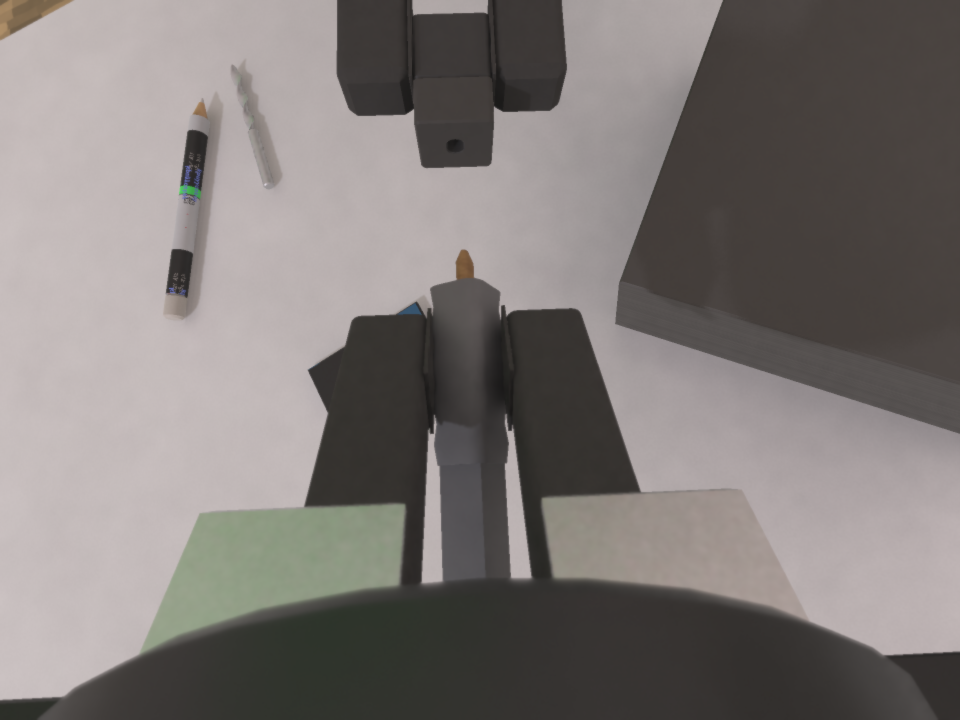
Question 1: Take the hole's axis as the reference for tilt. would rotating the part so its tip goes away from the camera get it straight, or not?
no

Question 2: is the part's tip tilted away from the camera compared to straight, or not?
yes

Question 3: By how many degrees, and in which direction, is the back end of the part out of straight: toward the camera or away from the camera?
3°, toward the camera

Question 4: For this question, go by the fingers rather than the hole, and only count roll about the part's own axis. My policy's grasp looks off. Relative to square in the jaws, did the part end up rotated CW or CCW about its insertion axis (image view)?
CCW

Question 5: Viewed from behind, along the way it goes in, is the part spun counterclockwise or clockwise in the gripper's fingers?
counterclockwise

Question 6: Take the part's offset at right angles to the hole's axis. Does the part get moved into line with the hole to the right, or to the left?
left

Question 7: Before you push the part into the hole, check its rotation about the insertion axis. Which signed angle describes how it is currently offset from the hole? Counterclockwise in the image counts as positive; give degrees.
+29°

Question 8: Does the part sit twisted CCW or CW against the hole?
It sits twisted 29° CCW.

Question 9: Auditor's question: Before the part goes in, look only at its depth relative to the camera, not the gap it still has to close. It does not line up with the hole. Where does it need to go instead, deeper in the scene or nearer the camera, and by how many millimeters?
Deeper in the scene, 0.7 mm

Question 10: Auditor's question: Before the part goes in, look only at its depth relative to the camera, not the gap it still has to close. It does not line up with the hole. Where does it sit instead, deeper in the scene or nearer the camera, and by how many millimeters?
Nearer the camera, 0.7 mm
